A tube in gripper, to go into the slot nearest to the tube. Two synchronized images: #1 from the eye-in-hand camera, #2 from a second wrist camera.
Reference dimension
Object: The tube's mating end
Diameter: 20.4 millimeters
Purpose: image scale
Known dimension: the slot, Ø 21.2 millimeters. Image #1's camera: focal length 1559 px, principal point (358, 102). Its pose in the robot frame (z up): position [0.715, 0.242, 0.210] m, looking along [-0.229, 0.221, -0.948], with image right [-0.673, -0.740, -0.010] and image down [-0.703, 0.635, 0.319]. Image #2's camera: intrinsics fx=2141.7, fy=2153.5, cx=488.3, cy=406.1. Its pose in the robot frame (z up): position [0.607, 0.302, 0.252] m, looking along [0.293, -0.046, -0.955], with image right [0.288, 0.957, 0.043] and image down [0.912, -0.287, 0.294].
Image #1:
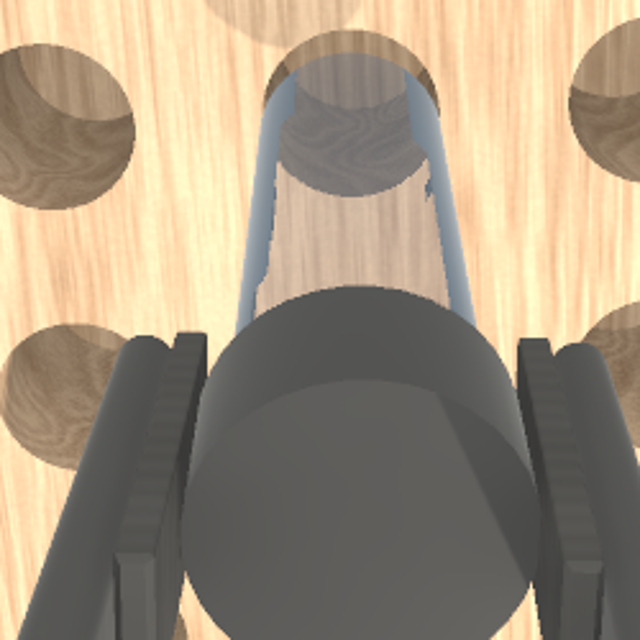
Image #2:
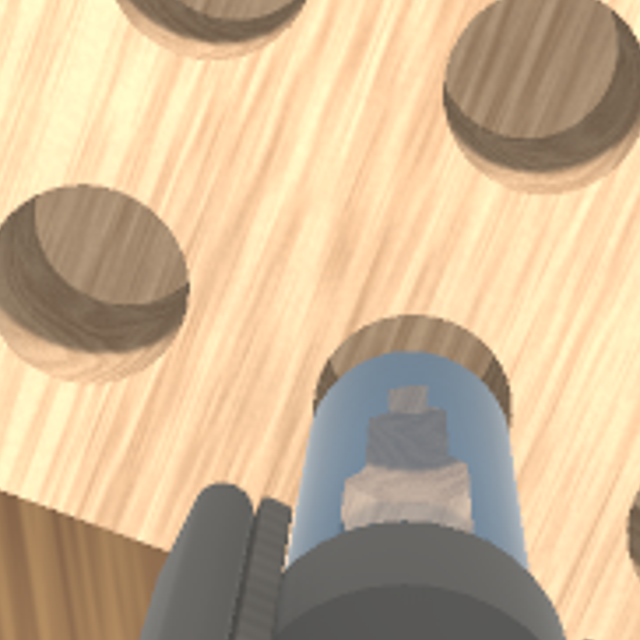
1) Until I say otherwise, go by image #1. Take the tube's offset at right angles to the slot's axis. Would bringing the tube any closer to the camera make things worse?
Yes
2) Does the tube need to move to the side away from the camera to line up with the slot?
Yes
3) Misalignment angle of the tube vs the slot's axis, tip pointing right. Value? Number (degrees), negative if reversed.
-2
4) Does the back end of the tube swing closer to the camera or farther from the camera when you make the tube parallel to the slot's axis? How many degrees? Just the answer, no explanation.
closer, 1°
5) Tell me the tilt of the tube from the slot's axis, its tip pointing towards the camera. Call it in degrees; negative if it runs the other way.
1
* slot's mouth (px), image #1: (350, 114)
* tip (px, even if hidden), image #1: (350, 135)
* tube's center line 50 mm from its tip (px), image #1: (356, 356)
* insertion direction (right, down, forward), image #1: [0.01, -0.32, 0.95]
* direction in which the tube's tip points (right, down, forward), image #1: [-0.02, -0.34, 0.94]
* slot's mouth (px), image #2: (412, 411)
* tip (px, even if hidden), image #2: (409, 446)
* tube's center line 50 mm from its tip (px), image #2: (406, 623)
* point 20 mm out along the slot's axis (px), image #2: (414, 472)
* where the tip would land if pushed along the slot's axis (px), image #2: (408, 418)
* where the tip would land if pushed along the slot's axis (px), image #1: (351, 107)
